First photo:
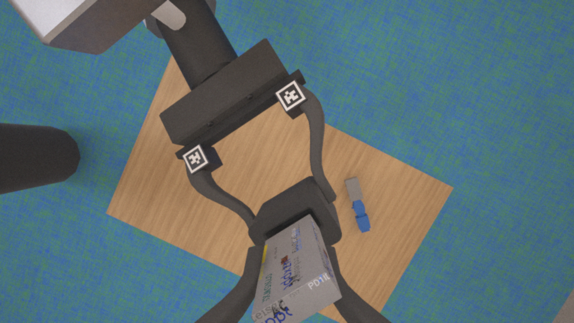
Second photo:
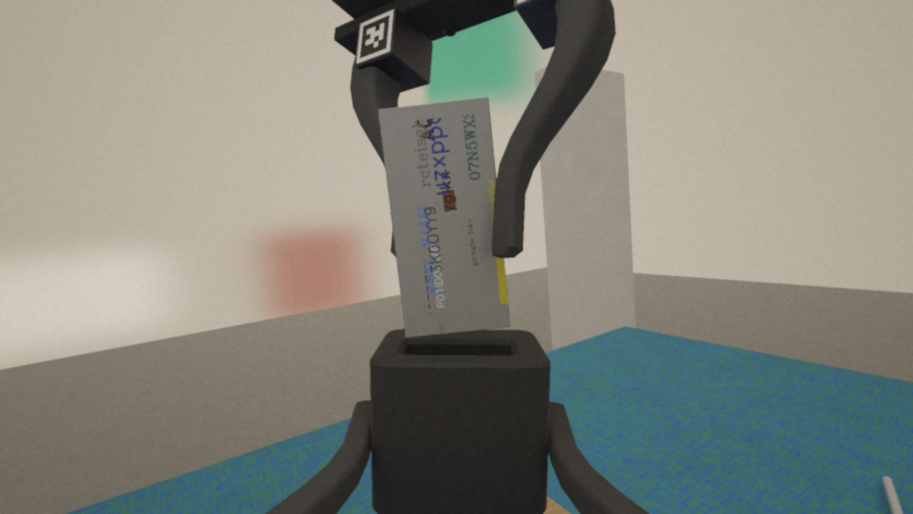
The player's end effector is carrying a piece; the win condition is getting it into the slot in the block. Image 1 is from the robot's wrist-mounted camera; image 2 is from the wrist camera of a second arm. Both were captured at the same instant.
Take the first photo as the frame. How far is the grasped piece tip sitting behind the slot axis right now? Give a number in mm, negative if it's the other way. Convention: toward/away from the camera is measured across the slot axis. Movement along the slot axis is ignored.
+0.2
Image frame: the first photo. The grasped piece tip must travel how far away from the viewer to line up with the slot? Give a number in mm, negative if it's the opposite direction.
-0.2
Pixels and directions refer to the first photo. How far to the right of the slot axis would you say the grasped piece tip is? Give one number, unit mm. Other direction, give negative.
+0.2
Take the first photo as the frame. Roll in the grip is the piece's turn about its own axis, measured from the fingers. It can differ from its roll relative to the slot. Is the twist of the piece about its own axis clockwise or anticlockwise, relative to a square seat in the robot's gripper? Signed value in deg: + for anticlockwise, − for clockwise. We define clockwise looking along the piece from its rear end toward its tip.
+32
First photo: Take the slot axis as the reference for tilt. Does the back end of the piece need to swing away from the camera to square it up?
Yes
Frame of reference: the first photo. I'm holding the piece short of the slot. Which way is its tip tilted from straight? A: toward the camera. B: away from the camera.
B
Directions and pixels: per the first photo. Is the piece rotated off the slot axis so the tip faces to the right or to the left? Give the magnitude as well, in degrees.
5° left
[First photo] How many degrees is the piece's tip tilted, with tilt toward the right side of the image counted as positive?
-5°
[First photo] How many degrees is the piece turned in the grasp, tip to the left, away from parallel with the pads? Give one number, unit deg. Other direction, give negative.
+1
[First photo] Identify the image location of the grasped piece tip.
[292, 235]
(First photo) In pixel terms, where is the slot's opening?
[292, 230]
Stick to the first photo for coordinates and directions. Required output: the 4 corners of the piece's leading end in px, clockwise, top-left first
[265, 241], [309, 213], [319, 229], [275, 256]
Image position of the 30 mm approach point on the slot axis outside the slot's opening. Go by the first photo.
[288, 256]
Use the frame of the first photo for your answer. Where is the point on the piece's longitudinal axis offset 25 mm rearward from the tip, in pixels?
[293, 254]
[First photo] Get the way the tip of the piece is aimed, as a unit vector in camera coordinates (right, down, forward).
[0.00, -0.11, 0.99]
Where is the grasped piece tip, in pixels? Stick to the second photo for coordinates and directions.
[458, 327]
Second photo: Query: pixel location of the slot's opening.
[458, 346]
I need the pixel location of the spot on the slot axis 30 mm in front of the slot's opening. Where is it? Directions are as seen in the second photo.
[458, 247]
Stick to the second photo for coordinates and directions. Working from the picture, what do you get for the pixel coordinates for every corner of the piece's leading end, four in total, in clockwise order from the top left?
[409, 327], [506, 317], [511, 327], [405, 337]
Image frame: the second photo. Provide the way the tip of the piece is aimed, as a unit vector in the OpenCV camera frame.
[0.11, 0.99, 0.10]
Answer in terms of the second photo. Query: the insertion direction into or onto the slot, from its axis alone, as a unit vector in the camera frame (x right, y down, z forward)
[0.00, 1.00, 0.10]
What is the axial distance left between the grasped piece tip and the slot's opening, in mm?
5.7
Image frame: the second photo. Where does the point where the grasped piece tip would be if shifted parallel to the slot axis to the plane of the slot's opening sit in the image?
[458, 346]
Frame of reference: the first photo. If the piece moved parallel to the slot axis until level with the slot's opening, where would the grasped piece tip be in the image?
[293, 230]
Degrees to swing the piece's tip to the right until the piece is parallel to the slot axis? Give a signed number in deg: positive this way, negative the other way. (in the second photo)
-6
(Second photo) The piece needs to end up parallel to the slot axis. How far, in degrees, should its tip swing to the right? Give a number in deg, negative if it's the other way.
-6
